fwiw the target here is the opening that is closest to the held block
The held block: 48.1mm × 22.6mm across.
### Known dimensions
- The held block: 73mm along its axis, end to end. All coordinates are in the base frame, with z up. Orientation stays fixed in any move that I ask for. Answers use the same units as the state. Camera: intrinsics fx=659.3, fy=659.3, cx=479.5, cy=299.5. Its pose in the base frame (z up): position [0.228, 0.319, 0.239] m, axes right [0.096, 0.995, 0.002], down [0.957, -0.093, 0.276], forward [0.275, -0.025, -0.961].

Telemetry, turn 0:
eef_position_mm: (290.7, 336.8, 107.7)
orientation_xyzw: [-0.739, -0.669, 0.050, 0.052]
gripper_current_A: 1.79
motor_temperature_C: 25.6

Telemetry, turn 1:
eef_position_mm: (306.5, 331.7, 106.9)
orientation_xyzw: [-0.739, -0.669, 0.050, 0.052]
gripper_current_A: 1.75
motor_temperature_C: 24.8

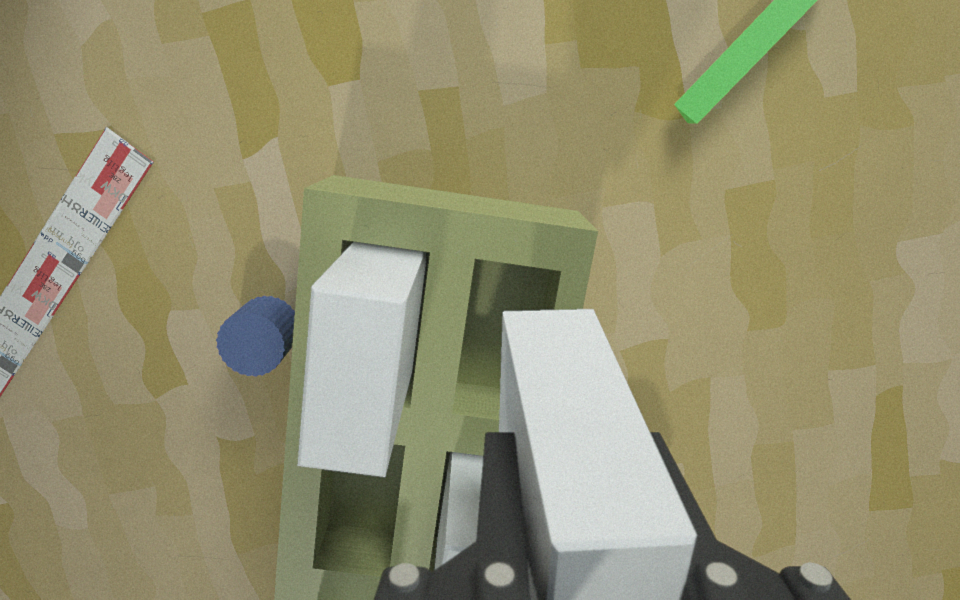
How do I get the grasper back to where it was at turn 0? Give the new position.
(290.7, 336.8, 107.7)
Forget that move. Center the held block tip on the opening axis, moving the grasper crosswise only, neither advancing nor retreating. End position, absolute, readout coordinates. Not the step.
(306.2, 323.1, 106.9)
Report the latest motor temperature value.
24.8 C
